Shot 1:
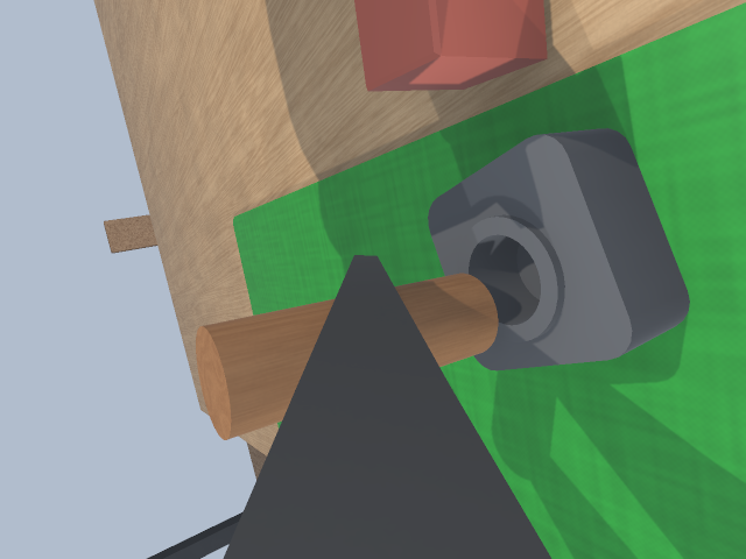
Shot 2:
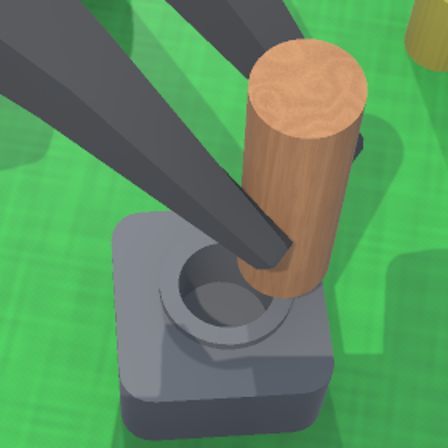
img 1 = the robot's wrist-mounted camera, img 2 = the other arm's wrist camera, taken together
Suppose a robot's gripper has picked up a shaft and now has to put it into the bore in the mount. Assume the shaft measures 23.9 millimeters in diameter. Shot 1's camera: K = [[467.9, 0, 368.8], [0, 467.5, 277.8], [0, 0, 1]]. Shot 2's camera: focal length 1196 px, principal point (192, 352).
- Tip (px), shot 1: (466, 313)
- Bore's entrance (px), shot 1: (501, 280)
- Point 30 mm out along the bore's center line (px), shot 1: (413, 308)
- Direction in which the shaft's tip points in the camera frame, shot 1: [0.83, -0.15, 0.54]
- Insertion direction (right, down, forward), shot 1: [0.83, -0.22, 0.51]
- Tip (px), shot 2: (283, 256)
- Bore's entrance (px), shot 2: (226, 284)
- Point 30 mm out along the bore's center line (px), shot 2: (234, 221)
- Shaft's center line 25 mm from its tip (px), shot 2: (290, 207)
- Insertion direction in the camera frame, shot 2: [-0.04, 0.44, 0.90]
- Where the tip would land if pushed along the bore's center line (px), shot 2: (282, 261)
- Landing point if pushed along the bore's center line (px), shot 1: (473, 311)
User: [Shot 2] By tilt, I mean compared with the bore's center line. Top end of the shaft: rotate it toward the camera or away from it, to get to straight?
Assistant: Away
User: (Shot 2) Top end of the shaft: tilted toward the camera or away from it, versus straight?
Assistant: Toward
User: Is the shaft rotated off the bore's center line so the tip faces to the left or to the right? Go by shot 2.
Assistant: Right
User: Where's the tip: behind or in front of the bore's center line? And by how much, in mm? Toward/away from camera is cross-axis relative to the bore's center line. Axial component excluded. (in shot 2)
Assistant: Behind, 9.4 mm
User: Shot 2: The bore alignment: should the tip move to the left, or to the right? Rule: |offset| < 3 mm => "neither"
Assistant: Left
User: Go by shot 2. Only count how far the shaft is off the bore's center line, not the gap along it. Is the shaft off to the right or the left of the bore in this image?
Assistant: The right
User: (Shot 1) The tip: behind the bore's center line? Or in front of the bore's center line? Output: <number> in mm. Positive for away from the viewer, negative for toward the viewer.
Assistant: 15.1
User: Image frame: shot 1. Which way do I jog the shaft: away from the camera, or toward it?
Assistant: toward
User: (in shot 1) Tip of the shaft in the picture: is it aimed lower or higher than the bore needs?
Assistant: lower
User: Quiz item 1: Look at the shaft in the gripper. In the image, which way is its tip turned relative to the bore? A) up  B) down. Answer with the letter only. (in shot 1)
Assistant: B
